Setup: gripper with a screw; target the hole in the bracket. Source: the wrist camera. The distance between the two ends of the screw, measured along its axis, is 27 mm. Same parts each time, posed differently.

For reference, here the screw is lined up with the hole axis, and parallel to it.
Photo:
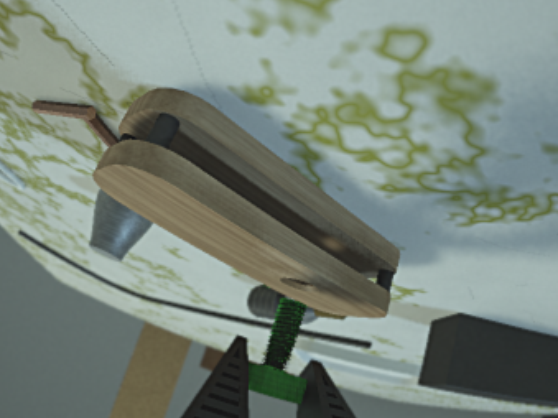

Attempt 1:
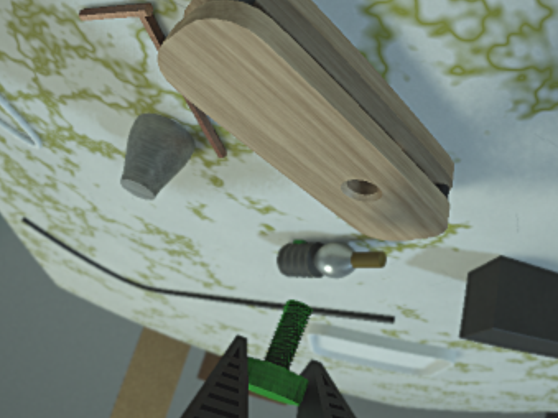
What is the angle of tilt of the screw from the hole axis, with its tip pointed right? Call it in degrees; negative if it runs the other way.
+4

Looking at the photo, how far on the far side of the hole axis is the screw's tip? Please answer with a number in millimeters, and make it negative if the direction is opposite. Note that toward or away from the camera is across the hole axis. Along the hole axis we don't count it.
+19.5

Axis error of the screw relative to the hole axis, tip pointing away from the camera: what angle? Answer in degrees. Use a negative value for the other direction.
+5
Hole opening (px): [361, 191]
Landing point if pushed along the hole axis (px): [325, 214]

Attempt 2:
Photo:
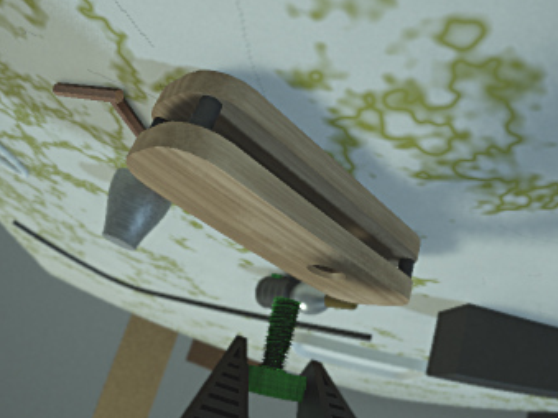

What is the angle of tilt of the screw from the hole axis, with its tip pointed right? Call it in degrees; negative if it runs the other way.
-4

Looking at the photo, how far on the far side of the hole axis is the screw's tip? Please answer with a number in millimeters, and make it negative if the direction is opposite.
+0.4

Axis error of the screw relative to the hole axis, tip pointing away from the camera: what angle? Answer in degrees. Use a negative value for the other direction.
-2
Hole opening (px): [326, 272]
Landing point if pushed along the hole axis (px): [298, 265]

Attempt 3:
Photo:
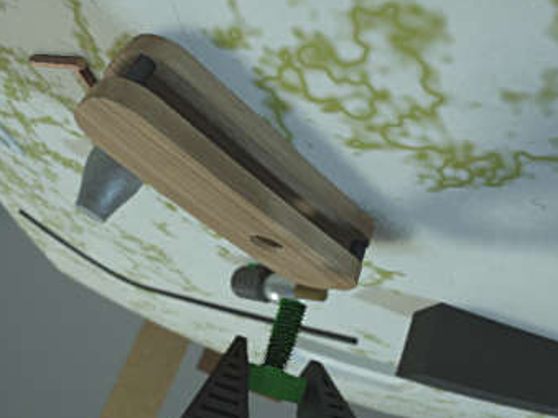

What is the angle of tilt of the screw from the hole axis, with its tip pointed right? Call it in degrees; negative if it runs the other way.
-4

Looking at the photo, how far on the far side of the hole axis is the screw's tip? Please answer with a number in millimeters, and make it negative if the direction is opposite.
+2.7

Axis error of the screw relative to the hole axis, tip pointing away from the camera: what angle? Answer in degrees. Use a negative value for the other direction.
-1
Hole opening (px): [268, 245]
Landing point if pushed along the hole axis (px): [308, 264]

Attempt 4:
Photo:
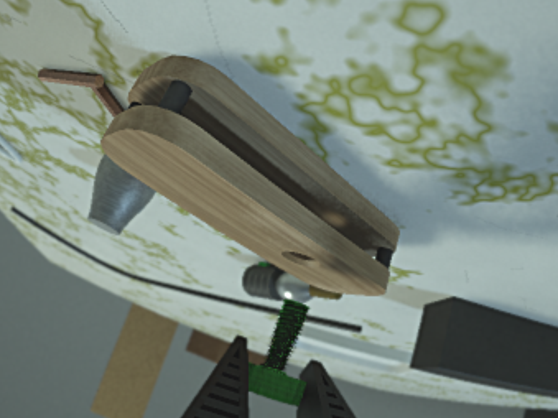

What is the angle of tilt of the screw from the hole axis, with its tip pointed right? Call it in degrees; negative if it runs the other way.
+2

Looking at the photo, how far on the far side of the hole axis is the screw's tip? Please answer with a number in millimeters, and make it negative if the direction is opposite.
+0.6

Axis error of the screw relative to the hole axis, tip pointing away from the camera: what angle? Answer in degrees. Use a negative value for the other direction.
-2
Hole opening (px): [300, 259]
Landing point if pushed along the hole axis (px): [310, 263]

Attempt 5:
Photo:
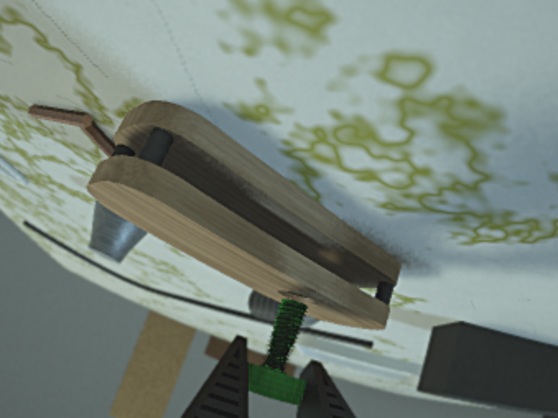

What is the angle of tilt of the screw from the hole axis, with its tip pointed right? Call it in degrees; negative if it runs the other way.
0

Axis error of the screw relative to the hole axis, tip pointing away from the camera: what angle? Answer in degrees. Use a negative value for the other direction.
0
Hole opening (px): [297, 297]
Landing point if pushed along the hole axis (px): [296, 297]

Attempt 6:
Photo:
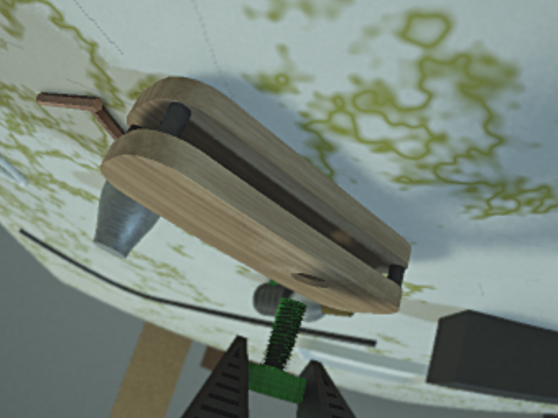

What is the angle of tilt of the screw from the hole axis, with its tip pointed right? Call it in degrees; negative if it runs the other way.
0

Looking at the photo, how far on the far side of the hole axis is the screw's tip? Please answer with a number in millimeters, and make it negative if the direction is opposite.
+3.1

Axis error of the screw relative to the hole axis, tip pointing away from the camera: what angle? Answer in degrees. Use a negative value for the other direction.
0
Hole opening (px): [310, 280]
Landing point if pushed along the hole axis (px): [300, 280]

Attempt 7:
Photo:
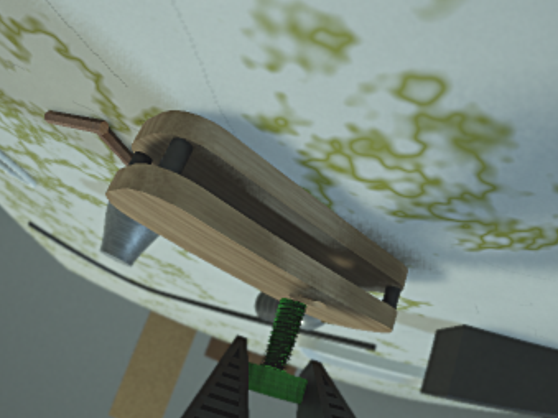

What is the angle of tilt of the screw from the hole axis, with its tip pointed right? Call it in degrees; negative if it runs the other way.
-2

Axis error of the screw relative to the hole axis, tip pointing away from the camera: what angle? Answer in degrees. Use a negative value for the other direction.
+1
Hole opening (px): [307, 301]
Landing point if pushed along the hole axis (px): [296, 295]
